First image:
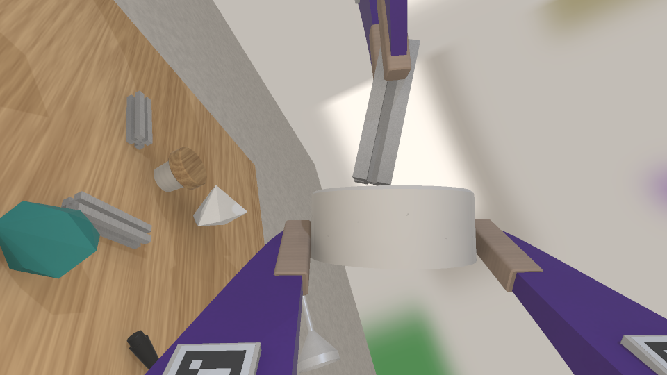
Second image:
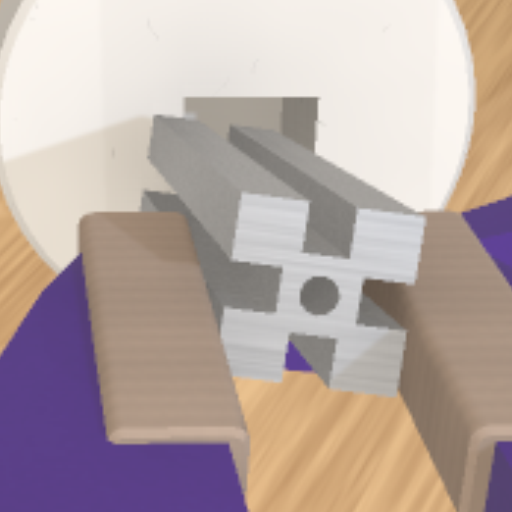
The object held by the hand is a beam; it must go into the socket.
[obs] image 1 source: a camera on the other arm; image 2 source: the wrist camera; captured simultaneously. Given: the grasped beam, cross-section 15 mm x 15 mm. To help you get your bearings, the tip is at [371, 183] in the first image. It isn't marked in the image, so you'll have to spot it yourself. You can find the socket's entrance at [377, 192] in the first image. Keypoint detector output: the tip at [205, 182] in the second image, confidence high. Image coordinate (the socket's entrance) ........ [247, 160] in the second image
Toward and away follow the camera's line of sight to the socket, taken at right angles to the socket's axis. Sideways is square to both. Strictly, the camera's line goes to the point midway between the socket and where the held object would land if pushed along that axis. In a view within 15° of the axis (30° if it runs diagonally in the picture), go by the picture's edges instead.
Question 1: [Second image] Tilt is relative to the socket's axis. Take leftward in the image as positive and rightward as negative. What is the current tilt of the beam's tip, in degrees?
5°
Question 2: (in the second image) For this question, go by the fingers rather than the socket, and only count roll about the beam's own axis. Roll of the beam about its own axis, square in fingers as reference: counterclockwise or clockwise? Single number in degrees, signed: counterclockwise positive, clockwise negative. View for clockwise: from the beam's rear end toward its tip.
-8
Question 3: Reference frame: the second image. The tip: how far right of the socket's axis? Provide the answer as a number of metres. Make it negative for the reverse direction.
-0.006
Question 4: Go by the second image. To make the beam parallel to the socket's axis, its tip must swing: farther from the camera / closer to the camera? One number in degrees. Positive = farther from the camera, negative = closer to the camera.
-11
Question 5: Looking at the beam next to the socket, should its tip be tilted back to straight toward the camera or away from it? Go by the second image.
Its tip should be tilted back toward the camera.
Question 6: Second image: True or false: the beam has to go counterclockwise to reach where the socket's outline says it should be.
True.
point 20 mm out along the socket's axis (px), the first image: [376, 141]
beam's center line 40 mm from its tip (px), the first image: [391, 90]
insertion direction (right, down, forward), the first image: [-0.01, 1.00, -0.09]
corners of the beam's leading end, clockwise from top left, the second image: [154, 114], [274, 130], [256, 249], [136, 233]
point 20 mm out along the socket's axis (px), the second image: [280, 221]
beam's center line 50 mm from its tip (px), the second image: [295, 271]
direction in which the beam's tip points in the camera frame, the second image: [-0.01, -0.09, 1.00]
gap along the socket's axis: 0.004 m
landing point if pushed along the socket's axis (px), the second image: [200, 170]
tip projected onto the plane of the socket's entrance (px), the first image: [371, 193]
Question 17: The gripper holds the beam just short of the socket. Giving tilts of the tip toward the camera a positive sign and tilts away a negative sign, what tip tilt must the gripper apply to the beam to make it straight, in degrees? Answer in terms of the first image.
-2°
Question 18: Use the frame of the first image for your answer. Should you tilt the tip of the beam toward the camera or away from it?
away
